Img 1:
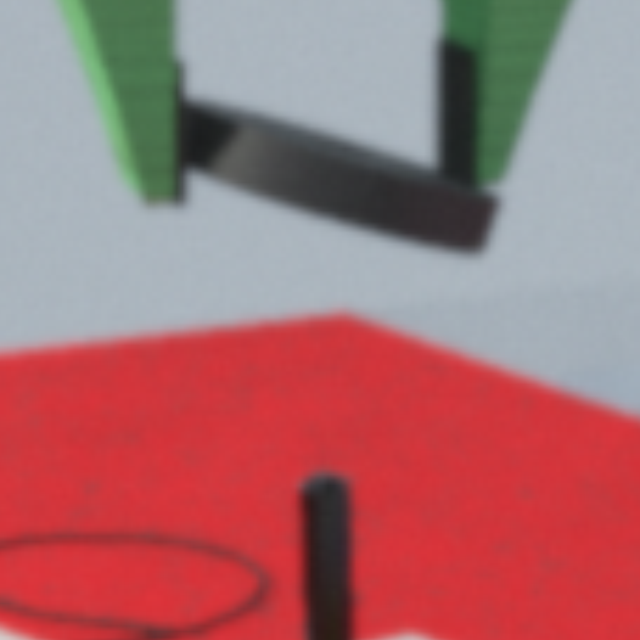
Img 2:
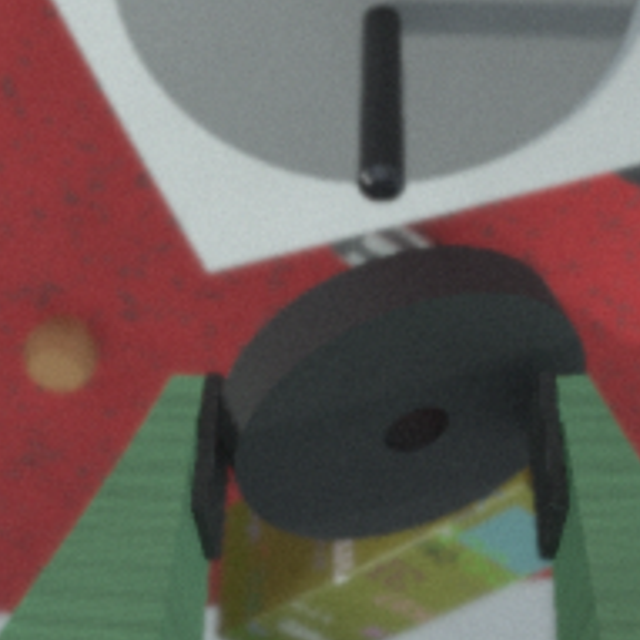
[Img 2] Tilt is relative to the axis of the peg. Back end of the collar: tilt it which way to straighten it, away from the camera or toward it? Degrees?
Toward the camera, 2°
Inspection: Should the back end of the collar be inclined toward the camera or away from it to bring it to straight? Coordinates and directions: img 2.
The back end should be inclined 2° toward the camera.
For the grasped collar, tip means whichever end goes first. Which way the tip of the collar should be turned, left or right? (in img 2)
It should be turned to the right.
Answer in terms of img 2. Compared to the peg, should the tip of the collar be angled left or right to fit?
Right.
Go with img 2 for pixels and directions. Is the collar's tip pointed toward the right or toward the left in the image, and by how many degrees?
Toward the left, 19°
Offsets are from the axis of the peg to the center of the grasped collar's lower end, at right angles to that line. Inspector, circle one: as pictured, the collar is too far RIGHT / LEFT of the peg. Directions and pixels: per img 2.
Right
